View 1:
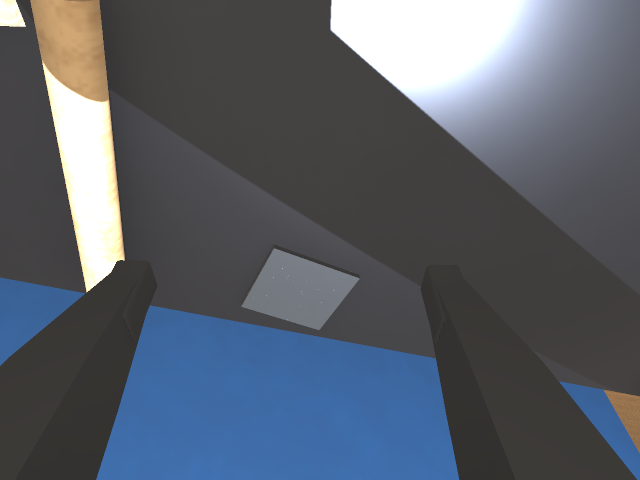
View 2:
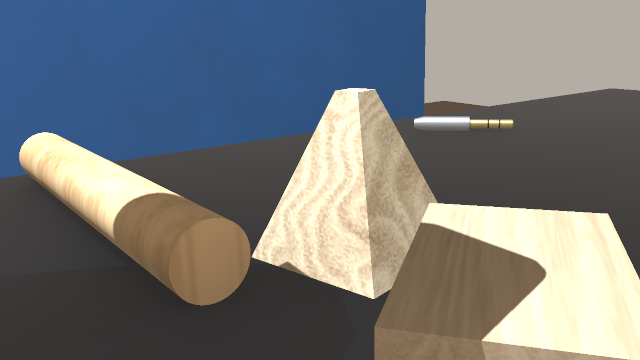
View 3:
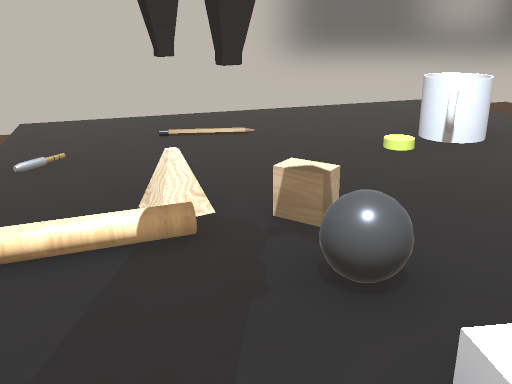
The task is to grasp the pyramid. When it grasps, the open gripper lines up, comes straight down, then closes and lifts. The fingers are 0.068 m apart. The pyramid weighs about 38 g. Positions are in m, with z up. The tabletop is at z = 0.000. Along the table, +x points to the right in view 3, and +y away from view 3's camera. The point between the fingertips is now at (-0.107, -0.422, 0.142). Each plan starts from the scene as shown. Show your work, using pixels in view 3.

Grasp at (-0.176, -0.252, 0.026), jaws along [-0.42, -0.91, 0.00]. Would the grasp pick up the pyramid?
Open fingertips: (122, 190) and (167, 169)
Their height above the table: 0.026 m
Way in: clear.
Between the pads: nothing. They close 0.004 m to the side of it.
Answer: No.

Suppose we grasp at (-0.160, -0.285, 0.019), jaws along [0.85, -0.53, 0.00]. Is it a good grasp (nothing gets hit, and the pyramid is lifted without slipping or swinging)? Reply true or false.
Open fingertips: (128, 191) and (188, 205)
Their height above the table: 0.019 m
Way in: a finger hits the rod at (189, 202).
Answer: false

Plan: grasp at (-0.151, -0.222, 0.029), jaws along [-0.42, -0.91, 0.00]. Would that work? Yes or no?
Open fingertips: (158, 175) and (197, 157)
Their height above the table: 0.029 m
Way in: a finger hits the pyramid at (158, 163).
Answer: No
